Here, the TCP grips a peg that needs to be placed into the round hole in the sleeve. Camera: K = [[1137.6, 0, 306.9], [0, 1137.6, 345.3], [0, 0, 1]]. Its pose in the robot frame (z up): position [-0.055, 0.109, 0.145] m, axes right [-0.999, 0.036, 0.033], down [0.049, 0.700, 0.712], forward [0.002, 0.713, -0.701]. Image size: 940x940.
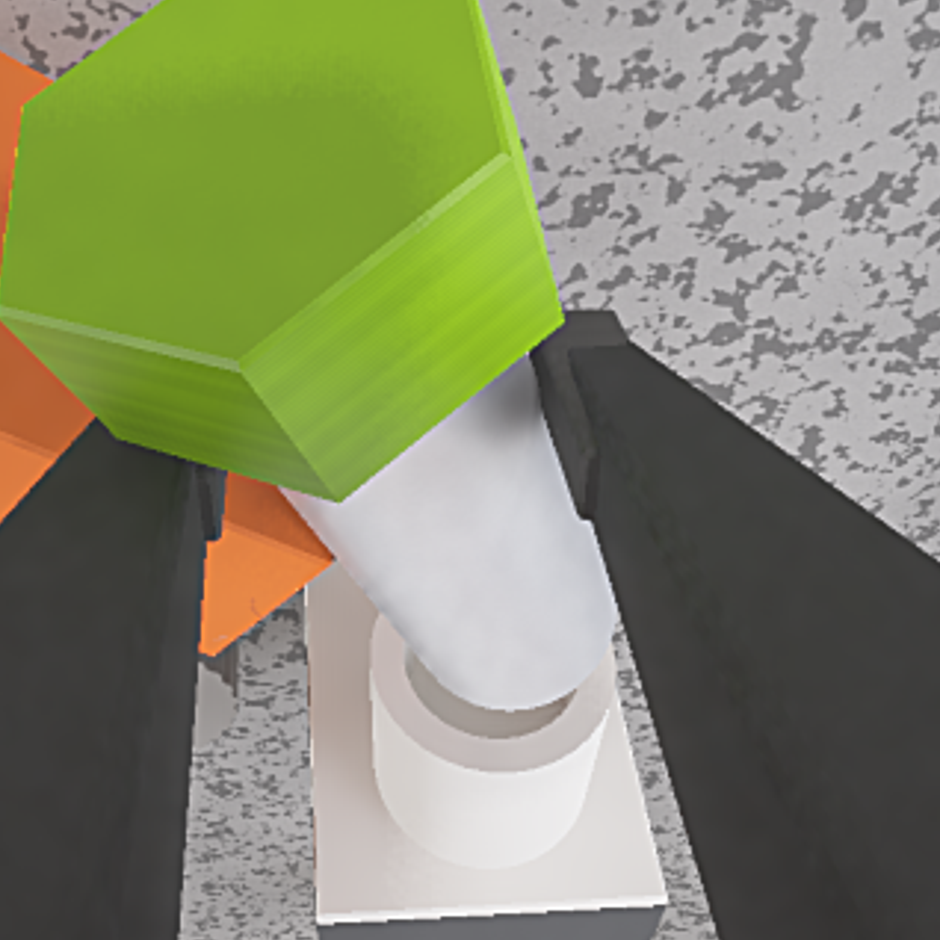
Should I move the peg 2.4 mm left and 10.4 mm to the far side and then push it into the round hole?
No. Swing the peg's back end 15° right and 12° to the far side, pivoting on its tip. Then make that move, and guide it straight in.
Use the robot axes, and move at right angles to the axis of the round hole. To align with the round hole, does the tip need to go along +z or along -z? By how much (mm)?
-z, 10.6 mm
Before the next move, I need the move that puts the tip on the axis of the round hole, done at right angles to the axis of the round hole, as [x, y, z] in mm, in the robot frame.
[-0.4, 0.0, -10.6]
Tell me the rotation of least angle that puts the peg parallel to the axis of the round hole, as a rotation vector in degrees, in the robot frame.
[8, 0, -18]
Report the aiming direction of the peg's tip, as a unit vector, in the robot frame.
[-0.32, 0.94, -0.14]
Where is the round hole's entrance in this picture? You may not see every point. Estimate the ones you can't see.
(491, 654)
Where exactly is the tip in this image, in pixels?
(513, 610)
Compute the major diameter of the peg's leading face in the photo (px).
184 px
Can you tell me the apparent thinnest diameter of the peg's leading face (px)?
174 px
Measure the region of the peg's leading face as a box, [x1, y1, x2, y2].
[424, 526, 606, 702]
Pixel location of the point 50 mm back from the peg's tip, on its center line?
(410, 433)
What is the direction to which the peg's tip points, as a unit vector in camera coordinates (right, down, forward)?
[0.35, 0.54, 0.76]
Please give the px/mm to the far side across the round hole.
5.5
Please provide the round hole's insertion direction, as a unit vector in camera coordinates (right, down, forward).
[0.06, 0.70, 0.71]
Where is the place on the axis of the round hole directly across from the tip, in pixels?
(503, 545)
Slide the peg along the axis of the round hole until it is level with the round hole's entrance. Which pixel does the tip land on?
(499, 716)
